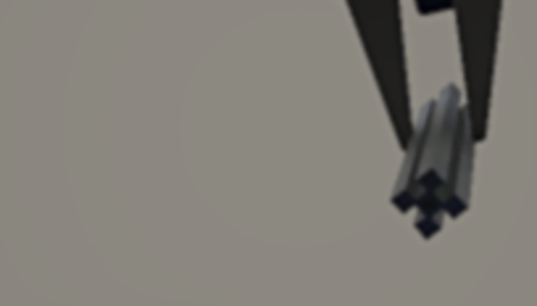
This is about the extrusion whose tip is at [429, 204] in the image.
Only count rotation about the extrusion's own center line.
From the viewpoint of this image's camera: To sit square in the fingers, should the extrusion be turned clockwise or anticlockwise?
Clockwise

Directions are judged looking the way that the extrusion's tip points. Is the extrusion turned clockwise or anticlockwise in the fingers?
Clockwise
